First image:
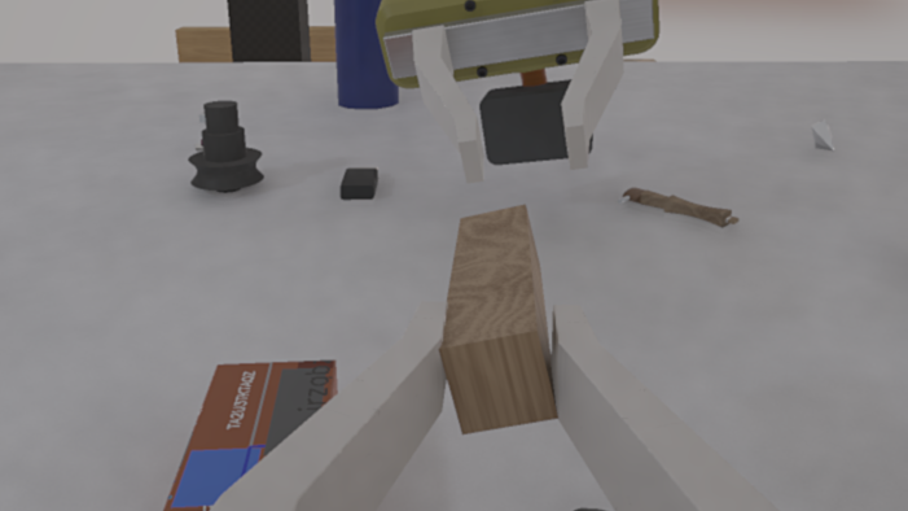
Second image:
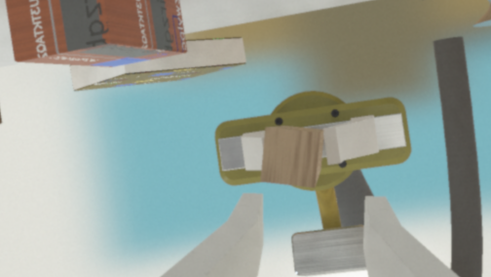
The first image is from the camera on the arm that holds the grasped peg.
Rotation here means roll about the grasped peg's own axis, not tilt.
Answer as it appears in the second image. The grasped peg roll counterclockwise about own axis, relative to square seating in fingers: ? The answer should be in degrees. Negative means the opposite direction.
-14

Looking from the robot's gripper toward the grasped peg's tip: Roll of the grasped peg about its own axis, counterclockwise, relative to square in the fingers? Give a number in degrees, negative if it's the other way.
+14

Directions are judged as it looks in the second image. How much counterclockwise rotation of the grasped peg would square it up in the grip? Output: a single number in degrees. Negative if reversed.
+14

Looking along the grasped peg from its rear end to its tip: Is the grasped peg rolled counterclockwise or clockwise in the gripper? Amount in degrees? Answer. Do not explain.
14° counterclockwise
